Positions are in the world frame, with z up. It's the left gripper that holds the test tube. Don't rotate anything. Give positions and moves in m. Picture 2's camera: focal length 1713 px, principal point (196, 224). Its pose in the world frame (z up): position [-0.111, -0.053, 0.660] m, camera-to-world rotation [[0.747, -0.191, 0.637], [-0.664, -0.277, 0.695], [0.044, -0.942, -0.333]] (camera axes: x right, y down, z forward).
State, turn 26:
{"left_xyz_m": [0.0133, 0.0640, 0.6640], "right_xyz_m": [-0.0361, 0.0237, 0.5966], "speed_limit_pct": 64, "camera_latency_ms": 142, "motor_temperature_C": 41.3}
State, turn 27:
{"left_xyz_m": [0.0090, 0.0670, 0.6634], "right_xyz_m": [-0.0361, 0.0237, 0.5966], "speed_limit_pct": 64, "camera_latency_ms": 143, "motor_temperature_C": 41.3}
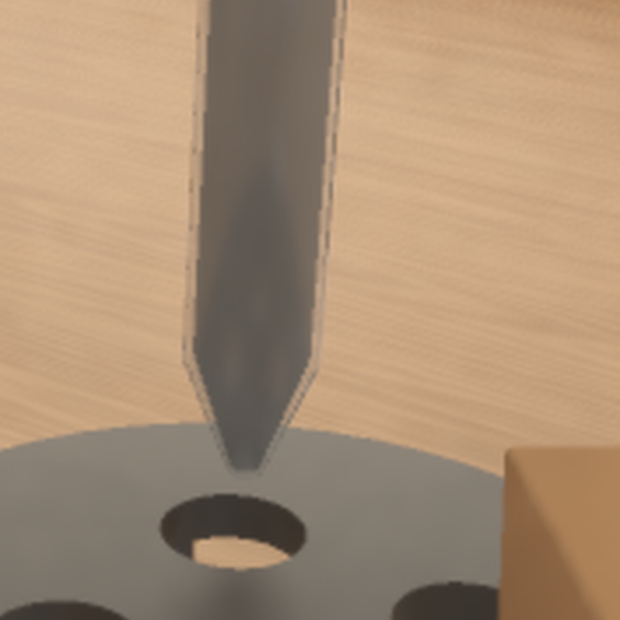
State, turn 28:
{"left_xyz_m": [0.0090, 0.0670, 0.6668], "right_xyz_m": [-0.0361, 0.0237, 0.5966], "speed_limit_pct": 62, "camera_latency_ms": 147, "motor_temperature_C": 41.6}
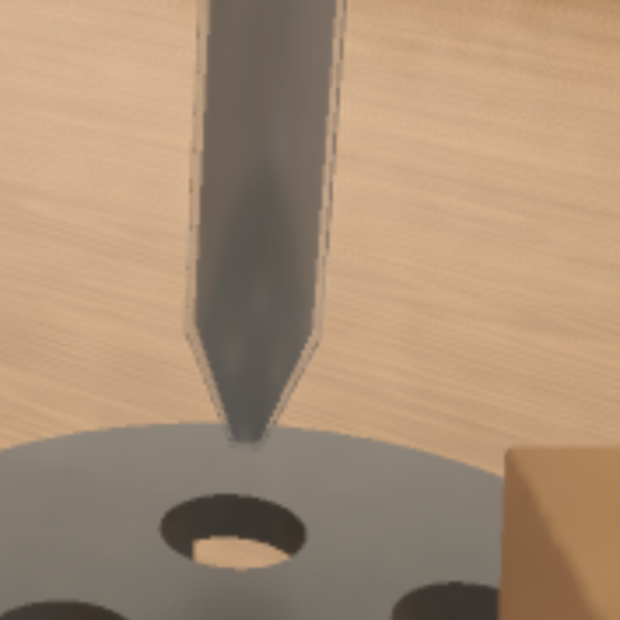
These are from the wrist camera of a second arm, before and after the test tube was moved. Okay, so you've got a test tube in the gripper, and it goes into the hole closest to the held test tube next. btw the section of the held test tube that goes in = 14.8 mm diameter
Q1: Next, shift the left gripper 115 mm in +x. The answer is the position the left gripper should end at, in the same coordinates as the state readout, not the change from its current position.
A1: [0.1240, 0.0670, 0.6668]
